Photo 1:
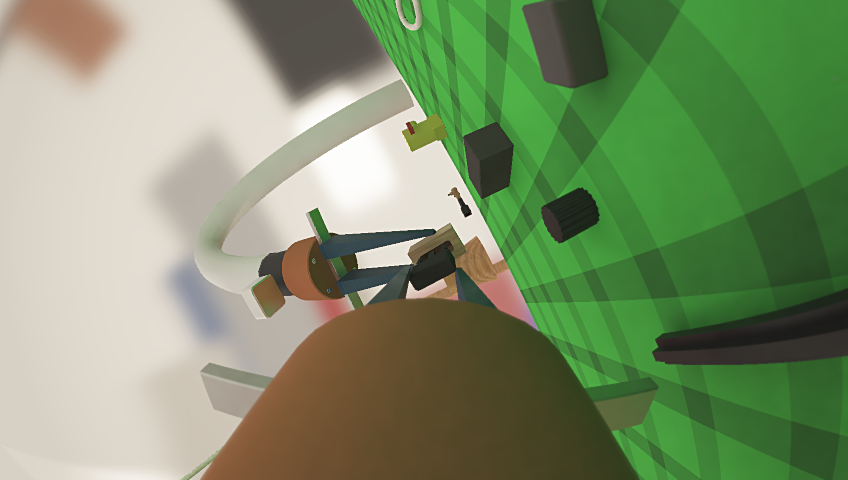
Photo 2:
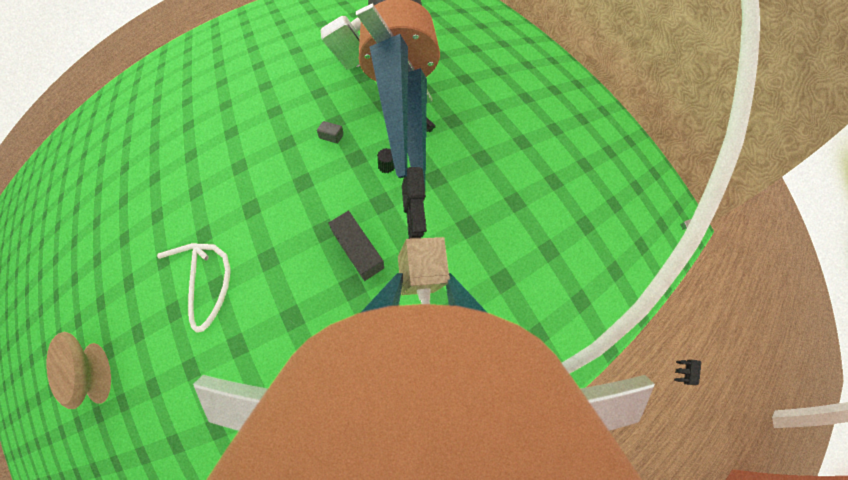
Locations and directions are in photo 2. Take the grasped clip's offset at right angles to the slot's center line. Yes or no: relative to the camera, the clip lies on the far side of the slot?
No

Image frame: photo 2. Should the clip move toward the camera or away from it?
away
